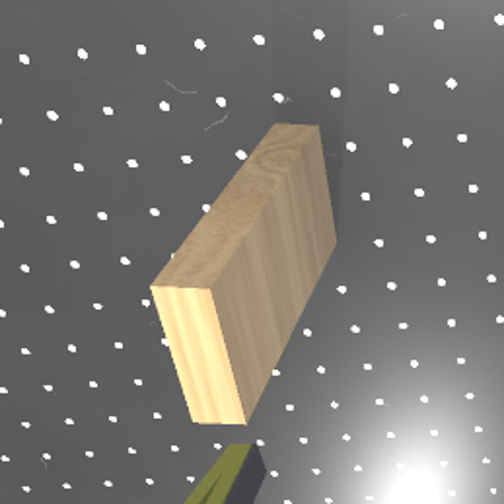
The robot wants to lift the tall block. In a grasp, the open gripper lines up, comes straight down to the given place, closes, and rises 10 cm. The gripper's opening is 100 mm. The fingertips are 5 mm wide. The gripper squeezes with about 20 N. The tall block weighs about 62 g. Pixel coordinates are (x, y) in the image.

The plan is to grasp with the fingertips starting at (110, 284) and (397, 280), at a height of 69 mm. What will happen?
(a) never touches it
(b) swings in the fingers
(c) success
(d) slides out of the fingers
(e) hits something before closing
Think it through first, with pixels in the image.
Way in: clear.
The fingers overlap it by 44 mm from their tips.
Width at the pads: 16 mm
Once gripped, the pads press on it head-on.
Weight: about 62 g
Center of mass: (261, 260), 2 mm horizontally from the middle of where it's gripped
The pads can hold that.
Answer: c
